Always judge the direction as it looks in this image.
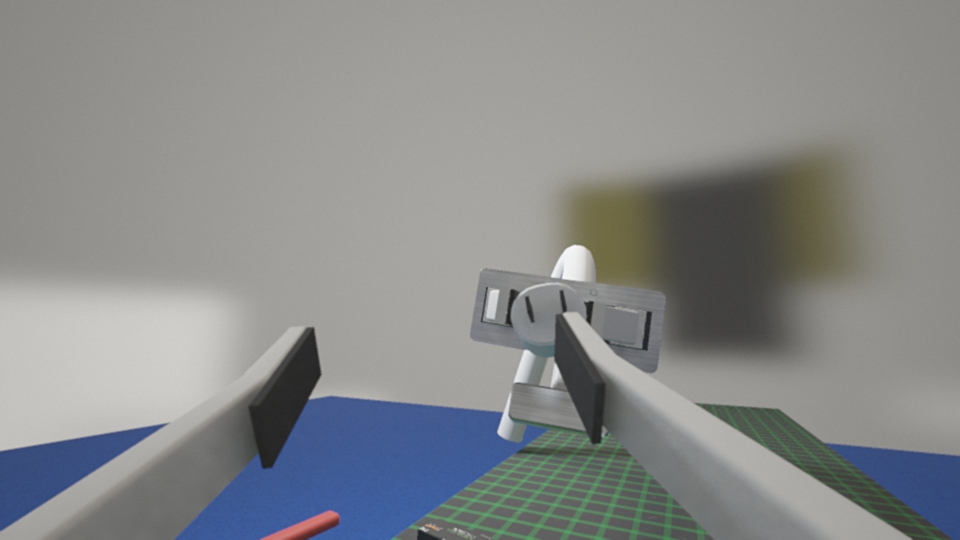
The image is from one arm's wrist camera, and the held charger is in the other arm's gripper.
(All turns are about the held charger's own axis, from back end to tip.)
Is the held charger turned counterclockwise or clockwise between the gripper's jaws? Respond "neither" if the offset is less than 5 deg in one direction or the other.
counterclockwise

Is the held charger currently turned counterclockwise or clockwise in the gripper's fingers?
counterclockwise

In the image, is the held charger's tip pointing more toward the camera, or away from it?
toward
